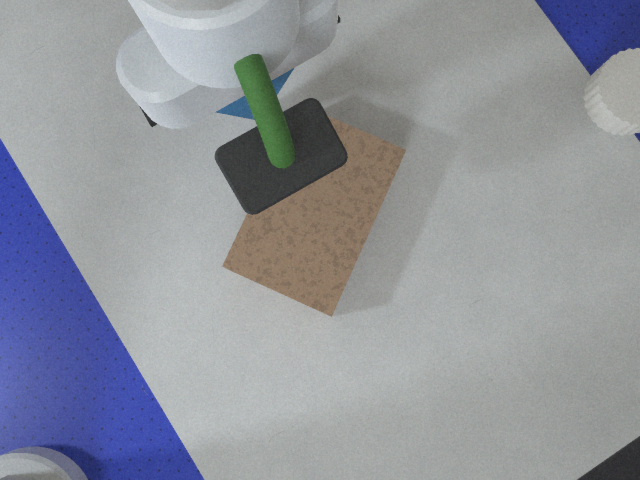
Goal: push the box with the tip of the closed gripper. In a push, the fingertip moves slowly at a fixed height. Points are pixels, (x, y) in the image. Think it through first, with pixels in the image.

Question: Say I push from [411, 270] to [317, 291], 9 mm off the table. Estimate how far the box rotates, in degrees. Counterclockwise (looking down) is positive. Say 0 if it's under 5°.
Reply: Center of mass: [315, 211]
Looking along the push, its line passes 54 mm left of the center of mass.
Pushing on the left turns it clockwise.
Answer: -19
